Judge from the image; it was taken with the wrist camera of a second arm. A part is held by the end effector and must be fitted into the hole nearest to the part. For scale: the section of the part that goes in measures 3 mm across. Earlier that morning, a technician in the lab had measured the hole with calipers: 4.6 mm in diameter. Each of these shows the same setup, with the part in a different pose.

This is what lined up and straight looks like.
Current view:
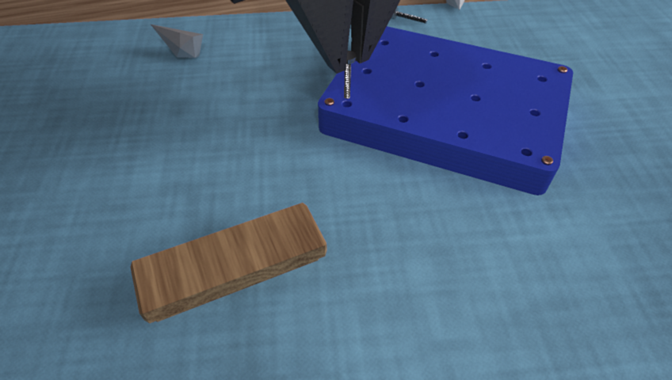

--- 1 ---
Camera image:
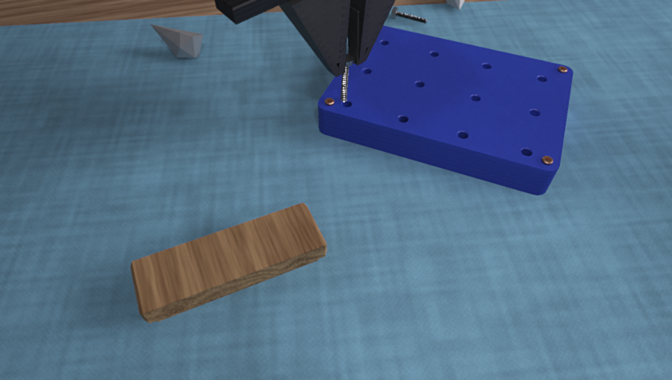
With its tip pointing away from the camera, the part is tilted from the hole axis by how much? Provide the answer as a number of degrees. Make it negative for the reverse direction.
-3.0

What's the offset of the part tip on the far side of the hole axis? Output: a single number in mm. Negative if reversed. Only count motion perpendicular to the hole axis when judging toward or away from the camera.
2
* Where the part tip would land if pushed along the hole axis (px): (343, 100)
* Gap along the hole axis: 0 mm

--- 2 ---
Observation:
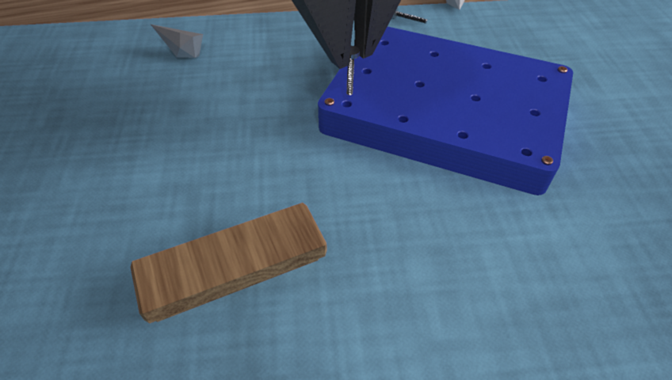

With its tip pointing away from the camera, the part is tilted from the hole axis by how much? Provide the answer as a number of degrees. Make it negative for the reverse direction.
-0.4

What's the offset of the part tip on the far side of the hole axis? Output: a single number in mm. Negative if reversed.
-1
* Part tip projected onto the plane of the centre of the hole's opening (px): (349, 105)
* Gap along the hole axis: 7 mm
